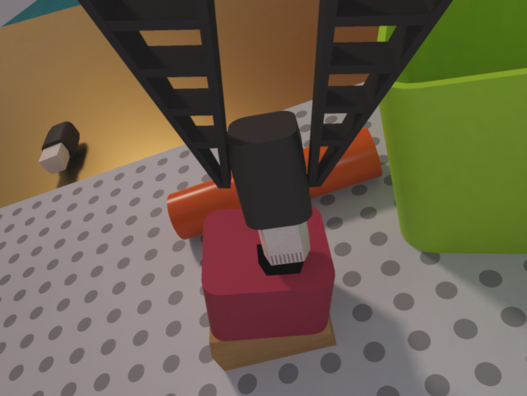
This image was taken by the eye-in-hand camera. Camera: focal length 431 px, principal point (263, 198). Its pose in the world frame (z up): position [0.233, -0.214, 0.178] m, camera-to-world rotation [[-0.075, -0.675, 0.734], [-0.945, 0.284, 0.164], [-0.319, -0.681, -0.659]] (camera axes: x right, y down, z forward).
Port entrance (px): (281, 258)
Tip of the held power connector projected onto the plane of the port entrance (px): (287, 257)

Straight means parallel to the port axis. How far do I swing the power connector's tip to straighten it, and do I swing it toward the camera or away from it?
6.9°, away from the camera

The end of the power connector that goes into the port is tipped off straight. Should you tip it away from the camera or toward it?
away

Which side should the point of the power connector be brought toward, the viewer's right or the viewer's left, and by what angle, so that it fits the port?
The viewer's left, 10.3°

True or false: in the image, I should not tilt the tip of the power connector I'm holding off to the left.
False
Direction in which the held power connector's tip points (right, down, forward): [0.19, 0.80, 0.57]
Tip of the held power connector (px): (287, 249)

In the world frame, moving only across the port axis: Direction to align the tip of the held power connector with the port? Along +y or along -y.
+y
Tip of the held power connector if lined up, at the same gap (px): (281, 250)

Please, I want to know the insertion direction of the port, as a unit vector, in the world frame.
[0.00, 0.30, -0.95]

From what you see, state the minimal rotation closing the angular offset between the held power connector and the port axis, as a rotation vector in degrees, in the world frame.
[9, -8, -2]
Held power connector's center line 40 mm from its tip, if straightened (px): (290, 144)
